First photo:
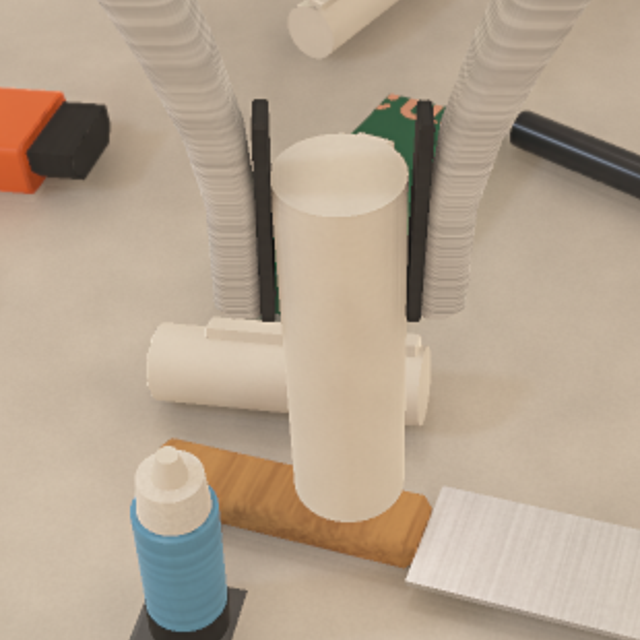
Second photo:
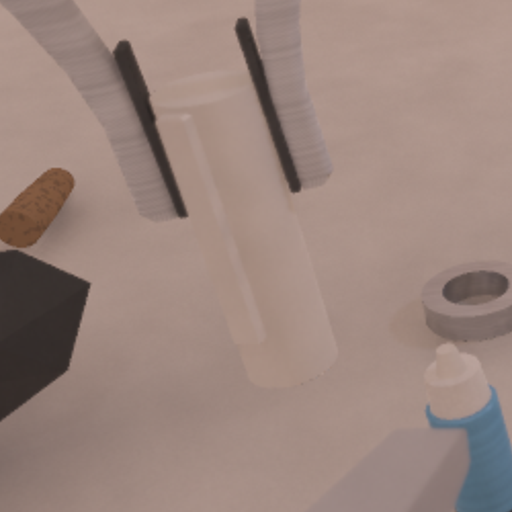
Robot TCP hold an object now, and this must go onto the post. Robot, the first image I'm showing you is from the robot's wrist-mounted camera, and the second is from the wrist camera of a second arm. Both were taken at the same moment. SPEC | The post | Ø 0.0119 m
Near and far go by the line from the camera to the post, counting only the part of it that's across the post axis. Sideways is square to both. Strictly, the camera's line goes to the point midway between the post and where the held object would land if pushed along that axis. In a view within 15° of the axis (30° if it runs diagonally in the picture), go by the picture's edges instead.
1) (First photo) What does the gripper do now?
Swing the object's rear end 2 degrees right, pivoting on its leading end. Move the object 27.1 mm left and 8.6 mm away from the camera. Then guide it straight on.
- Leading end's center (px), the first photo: (349, 479)
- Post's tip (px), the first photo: (166, 454)
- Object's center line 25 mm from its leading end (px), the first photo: (345, 360)
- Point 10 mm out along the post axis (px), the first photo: (160, 410)
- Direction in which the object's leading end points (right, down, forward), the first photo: [0.01, 0.71, 0.70]
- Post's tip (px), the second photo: (445, 348)
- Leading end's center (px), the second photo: (293, 363)
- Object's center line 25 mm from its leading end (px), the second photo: (256, 249)
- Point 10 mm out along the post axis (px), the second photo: (432, 305)
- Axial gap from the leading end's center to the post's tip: 1.5 mm
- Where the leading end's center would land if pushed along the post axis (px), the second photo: (296, 370)
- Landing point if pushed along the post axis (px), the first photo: (349, 486)
